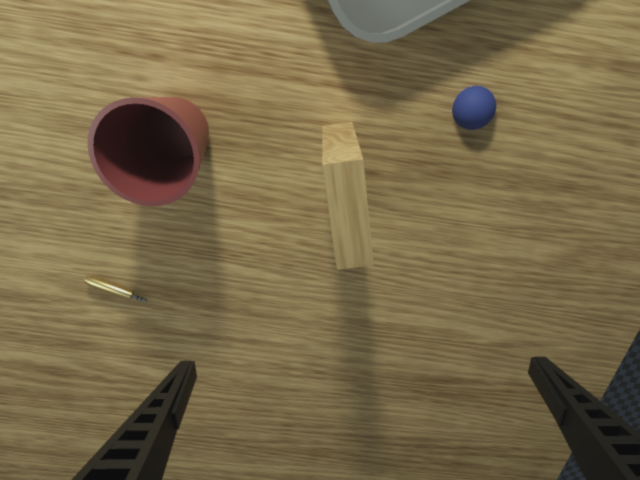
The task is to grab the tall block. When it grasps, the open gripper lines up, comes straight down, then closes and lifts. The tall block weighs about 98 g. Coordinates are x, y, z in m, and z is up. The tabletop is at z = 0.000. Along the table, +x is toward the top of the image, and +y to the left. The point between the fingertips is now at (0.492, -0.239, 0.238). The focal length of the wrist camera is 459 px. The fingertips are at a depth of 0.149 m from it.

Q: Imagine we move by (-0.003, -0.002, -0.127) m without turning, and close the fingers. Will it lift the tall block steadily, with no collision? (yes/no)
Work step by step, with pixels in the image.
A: Open fingertips: (253, 222) and (441, 219)
Their height above the table: 0.112 m
Way in: clear.
Between the pads: nothing. They close 0.006 m short of it.
Answer: no

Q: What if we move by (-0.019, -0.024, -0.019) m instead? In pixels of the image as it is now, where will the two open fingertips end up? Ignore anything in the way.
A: (275, 375) and (561, 372)

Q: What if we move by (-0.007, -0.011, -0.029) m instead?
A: (246, 331) and (524, 327)

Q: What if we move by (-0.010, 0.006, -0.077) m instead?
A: (226, 276) and (448, 273)
